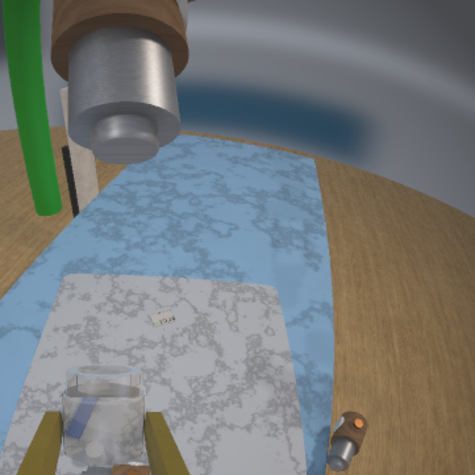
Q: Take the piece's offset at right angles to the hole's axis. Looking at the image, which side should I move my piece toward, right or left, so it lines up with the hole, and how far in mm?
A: Left, 5.7 mm
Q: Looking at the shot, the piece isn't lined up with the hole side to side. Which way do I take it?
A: Left
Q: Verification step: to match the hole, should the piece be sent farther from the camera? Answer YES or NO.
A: YES
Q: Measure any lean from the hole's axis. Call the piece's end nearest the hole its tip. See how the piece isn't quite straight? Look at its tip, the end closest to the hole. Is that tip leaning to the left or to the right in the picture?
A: Right
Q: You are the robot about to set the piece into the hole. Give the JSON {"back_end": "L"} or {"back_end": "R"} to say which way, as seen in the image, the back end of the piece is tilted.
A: {"back_end": "L"}
